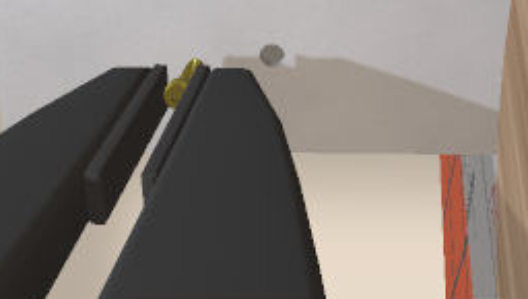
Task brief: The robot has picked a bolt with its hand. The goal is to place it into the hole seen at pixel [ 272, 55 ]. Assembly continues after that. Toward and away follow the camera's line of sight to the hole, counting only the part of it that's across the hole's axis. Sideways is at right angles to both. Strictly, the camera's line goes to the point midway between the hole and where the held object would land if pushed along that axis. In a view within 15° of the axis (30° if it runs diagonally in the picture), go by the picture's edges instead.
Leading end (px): (195, 66)
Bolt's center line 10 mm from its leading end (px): (187, 81)
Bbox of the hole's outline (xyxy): [259, 44, 284, 66]
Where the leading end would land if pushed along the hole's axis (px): (205, 49)
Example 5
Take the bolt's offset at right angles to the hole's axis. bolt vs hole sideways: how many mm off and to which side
11.4 mm, left
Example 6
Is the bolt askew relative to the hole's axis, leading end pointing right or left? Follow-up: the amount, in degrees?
0°
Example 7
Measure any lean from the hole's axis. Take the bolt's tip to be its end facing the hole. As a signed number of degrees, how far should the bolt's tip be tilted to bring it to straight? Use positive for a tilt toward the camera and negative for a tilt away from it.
+10°
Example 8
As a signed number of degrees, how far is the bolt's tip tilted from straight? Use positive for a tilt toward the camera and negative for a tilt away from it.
-10°
